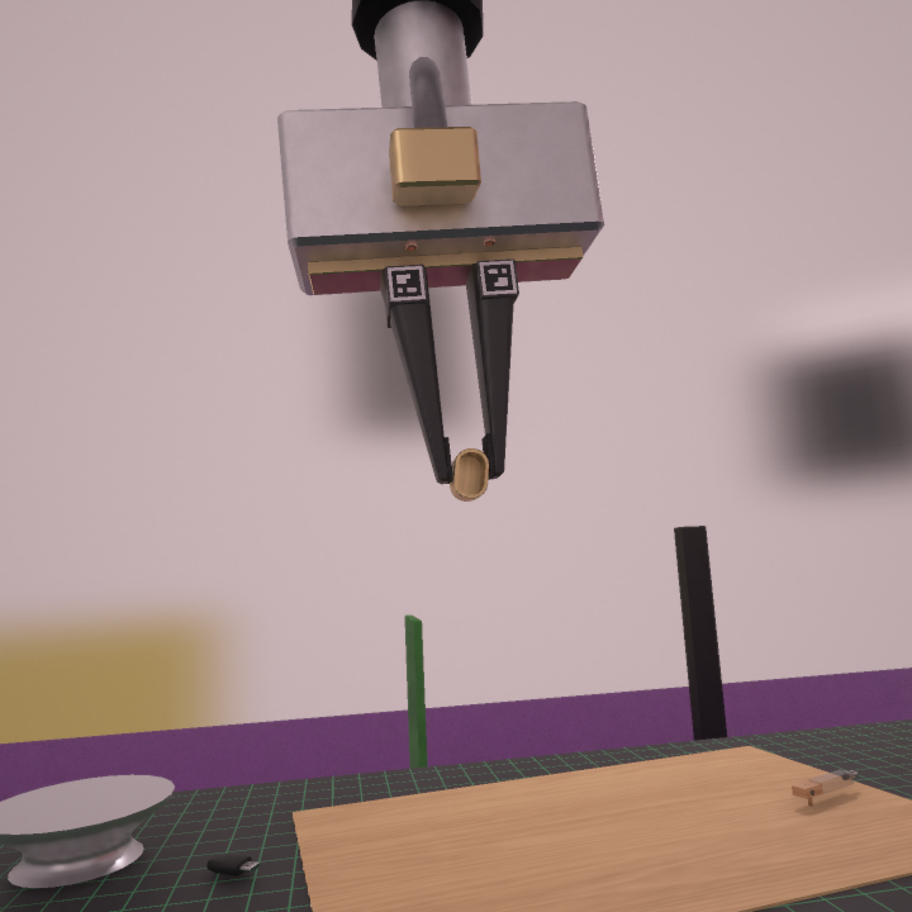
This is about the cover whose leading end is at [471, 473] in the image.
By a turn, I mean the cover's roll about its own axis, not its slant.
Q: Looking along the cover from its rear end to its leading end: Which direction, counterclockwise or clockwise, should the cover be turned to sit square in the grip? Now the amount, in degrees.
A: Clockwise, 11°

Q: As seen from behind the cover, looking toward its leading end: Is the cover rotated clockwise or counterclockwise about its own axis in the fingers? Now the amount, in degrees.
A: Counterclockwise, 11°

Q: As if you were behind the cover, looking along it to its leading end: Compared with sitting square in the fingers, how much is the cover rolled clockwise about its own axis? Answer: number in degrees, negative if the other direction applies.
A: -11

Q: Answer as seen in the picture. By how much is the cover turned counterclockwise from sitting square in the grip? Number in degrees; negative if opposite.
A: -11
